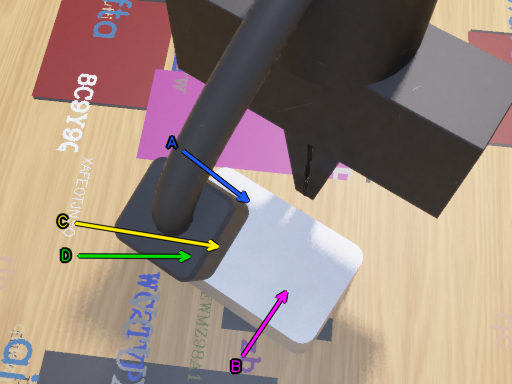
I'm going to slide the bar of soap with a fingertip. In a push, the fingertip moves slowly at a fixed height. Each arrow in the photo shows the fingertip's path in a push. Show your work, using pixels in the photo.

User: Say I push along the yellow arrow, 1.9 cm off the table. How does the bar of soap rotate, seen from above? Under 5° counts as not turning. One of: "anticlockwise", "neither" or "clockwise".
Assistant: Center of mass: [261, 258]
Path: [76, 223] to [217, 246]
The line of the push goes through the center of mass.
That leaves almost no lever to turn it.
Answer: neither
